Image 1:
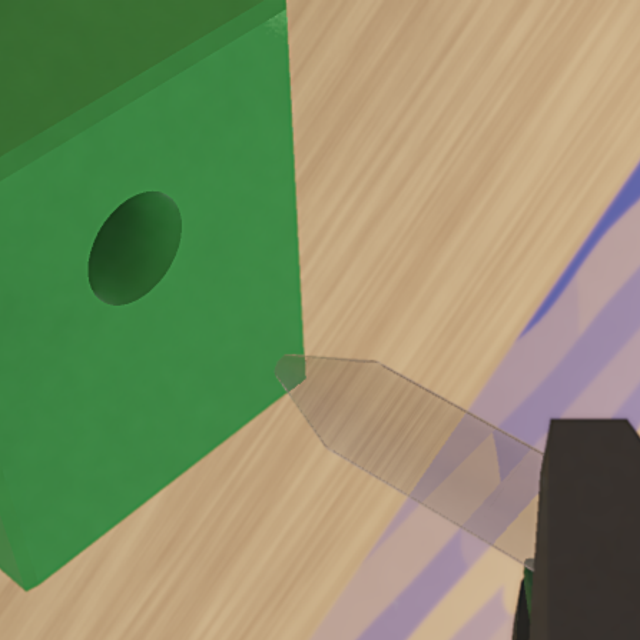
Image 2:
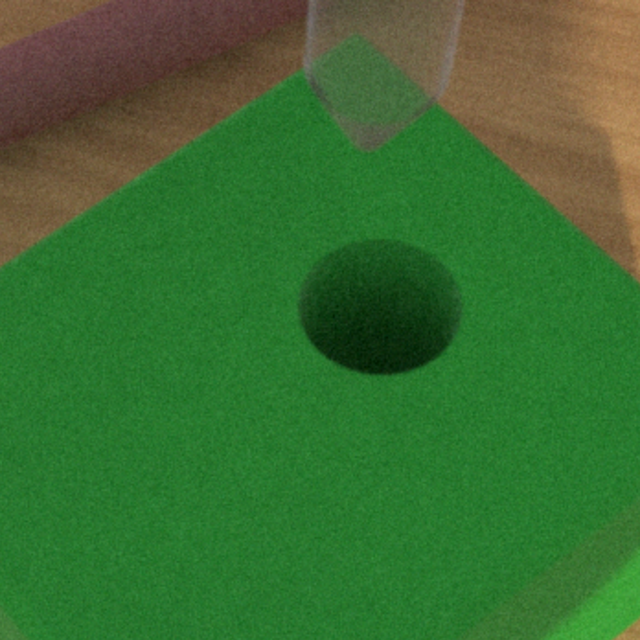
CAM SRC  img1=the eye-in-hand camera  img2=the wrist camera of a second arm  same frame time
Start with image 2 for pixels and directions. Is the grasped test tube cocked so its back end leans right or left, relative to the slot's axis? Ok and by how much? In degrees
2 degrees right
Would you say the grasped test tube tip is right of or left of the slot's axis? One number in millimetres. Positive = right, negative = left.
-1.9
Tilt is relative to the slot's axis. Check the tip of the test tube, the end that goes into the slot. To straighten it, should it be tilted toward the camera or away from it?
Toward the camera
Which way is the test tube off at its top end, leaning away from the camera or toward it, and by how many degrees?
Toward the camera, 5°
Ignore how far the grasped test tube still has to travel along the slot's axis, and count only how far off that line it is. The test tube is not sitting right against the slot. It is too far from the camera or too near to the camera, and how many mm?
Too near to the camera, by 0.9 mm.
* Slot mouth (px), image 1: [136, 249]
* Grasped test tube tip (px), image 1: [282, 365]
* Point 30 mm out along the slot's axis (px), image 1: [347, 387]
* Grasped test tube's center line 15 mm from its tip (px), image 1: [406, 436]
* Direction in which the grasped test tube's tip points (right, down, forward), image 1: [-0.78, -0.49, 0.39]
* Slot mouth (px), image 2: [380, 306]
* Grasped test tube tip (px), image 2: [367, 136]
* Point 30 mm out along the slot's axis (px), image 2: [401, 50]
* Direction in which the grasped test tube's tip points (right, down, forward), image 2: [0.01, 0.40, 0.92]
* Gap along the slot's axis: 21.9 mm
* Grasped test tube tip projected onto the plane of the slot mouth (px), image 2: [355, 313]
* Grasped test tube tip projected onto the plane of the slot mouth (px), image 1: [133, 267]
